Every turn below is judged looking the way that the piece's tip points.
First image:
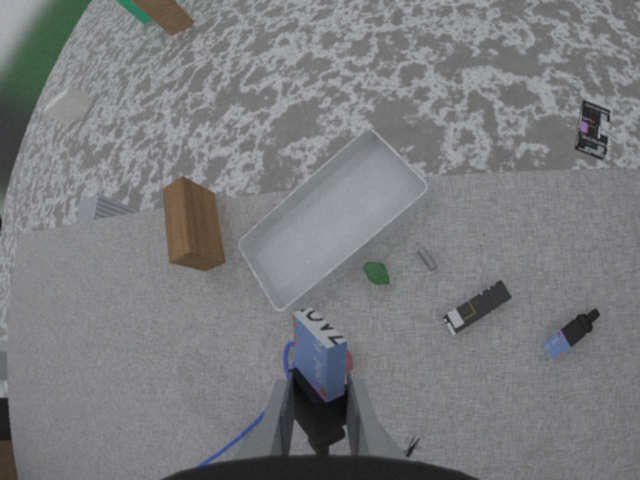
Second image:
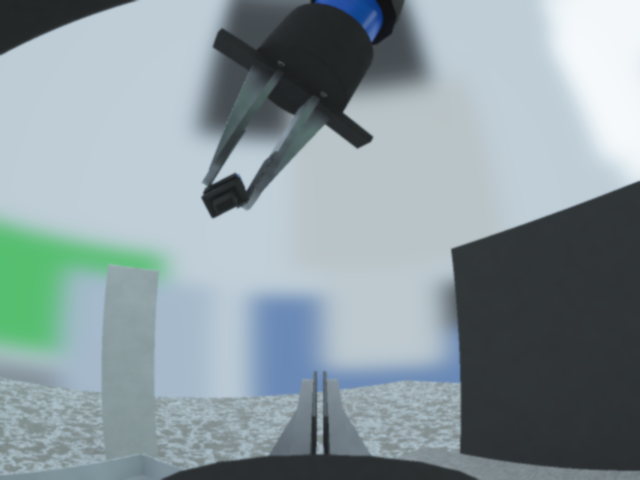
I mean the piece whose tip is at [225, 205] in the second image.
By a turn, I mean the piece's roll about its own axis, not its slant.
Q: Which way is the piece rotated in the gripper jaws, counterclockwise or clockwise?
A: counterclockwise
